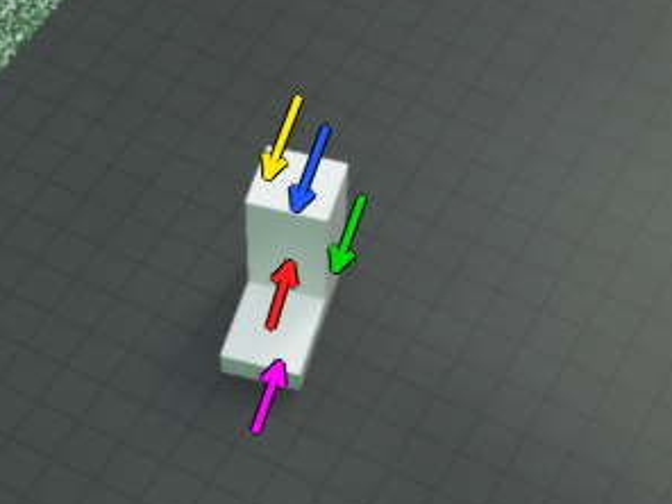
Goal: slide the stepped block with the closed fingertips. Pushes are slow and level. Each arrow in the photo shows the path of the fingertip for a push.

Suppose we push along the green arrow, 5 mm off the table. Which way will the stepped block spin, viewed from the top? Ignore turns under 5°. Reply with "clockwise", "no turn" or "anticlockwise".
clockwise
